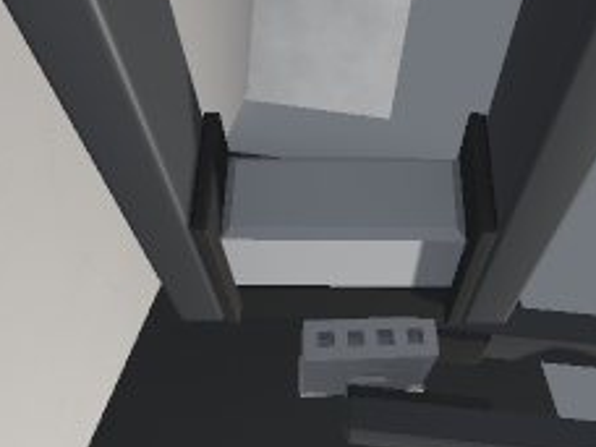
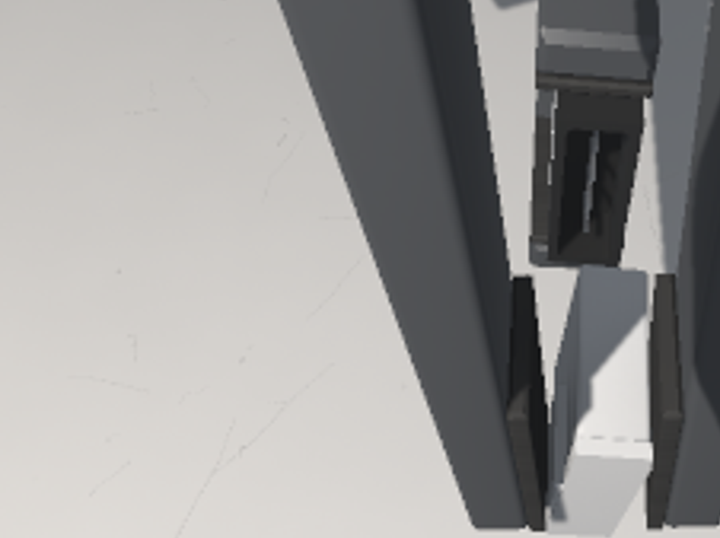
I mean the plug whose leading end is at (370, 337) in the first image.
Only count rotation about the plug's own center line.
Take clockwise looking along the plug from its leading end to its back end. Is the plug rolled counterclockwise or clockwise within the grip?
Counterclockwise
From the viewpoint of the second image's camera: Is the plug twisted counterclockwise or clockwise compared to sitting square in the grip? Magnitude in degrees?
9.5° clockwise
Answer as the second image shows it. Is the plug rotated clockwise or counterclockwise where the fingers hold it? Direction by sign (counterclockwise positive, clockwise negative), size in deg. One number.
-9.5
